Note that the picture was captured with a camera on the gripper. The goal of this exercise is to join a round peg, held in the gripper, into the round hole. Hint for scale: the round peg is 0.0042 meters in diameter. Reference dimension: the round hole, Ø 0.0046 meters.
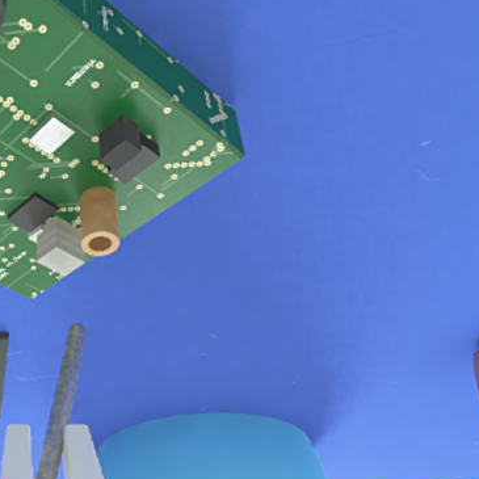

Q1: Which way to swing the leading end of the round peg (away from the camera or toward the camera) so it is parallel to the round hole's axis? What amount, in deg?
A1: Away, 1°
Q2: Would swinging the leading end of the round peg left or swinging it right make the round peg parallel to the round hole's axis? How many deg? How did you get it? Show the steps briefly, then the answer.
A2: Leading end at (78, 324)
30 mm back along its center line: (52, 450)
If it were straight, that would be at (82, 451)
The difference has a component of 30.2 px left
At about 4.99 px/mm, that's 30.2 / 4.99 = 6.1 mm
Its back end leans asin(6.1 / 30) = 12° that way, so its leading end points right
=> Left, 12°
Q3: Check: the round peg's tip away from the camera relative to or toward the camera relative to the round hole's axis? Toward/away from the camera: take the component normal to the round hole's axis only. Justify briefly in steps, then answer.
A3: Leading end at (78, 324), round hole at (100, 244)
Gap along the axis ≈ 3.9 mm
Pushed straight in, it lands at (78, 310)
Its miss has a component of 64.4 px away from the camera
Scale that way ≈ 2.8 px/mm
Offset = 64.4 / 2.8 = 23.0 mm
=> Away
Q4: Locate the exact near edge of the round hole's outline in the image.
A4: (100, 236)
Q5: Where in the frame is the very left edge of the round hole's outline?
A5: (88, 244)
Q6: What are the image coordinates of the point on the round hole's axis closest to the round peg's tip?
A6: (101, 260)
